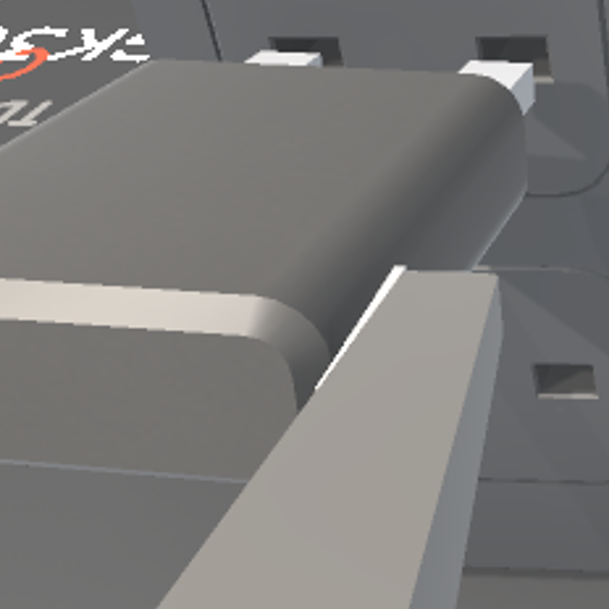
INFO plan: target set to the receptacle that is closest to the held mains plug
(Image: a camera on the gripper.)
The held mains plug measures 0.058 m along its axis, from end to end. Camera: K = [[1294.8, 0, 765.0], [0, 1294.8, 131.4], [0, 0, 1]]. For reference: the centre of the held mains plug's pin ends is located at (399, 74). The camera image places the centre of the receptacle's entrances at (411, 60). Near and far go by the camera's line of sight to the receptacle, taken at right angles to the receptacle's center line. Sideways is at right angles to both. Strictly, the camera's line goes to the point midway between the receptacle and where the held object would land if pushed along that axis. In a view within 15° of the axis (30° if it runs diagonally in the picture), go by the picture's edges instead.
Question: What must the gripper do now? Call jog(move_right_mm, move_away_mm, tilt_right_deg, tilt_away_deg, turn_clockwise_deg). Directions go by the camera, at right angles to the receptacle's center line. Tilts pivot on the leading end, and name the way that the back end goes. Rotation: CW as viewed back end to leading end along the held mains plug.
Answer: jog(0.2, 0.0, 6, 5, -2)
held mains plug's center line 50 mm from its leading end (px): (109, 327)
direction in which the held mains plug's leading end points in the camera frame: [0.12, -0.37, 0.92]
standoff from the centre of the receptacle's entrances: 3.3 mm
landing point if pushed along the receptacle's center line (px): (409, 59)
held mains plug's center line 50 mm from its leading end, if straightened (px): (157, 411)
